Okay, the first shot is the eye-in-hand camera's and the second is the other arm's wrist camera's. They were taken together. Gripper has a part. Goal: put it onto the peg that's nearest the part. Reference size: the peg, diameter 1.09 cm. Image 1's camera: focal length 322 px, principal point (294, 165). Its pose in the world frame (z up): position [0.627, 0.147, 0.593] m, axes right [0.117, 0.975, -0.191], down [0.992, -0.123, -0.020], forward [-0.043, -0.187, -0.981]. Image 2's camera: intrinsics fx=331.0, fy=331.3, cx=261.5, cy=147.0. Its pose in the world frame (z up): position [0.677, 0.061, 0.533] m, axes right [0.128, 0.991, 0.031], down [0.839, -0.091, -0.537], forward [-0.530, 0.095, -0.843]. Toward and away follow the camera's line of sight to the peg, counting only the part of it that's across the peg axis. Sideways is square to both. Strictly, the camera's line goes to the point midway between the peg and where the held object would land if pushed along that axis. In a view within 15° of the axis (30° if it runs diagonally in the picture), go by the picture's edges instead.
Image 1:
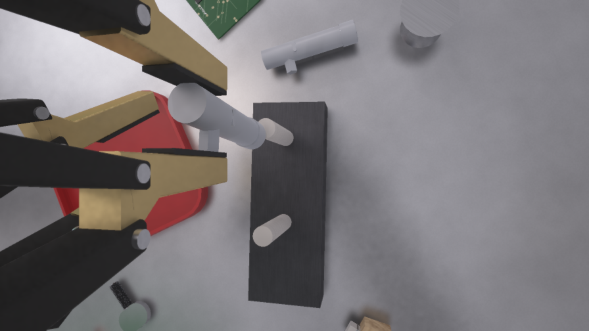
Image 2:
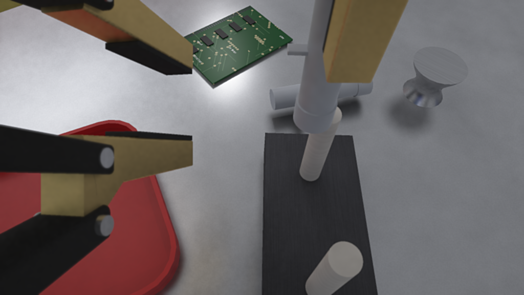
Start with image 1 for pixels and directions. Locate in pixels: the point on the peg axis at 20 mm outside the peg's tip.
(253, 122)

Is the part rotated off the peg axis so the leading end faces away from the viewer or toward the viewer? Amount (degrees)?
toward, 1 deg

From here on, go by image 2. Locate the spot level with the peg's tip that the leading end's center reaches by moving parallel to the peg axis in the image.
(312, 120)

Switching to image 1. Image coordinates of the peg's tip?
(265, 128)

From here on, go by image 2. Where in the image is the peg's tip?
(328, 113)

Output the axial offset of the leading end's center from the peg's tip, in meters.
0.0010 m

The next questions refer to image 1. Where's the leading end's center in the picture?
(252, 135)

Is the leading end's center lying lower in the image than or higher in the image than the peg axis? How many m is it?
lower, 0.0061 m

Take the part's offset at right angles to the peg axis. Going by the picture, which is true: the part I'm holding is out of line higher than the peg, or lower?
lower

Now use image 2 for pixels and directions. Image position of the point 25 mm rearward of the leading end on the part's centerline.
(323, 70)

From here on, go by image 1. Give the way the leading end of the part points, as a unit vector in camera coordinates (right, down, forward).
[0.19, 0.07, 0.98]

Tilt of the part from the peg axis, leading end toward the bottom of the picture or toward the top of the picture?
down

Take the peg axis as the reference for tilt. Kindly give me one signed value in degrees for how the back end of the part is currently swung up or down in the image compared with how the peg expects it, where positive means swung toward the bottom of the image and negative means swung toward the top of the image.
-3°

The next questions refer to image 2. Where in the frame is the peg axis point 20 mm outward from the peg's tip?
(339, 78)

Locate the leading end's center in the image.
(312, 118)

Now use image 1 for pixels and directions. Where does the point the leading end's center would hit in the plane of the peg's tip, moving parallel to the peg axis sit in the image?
(252, 135)

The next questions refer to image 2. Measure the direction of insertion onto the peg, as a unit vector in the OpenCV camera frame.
[-0.03, 0.54, 0.84]

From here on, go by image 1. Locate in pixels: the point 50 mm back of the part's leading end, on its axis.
(210, 114)

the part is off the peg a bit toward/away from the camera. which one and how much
away, 5.1 mm

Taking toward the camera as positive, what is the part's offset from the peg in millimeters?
-5.1 mm
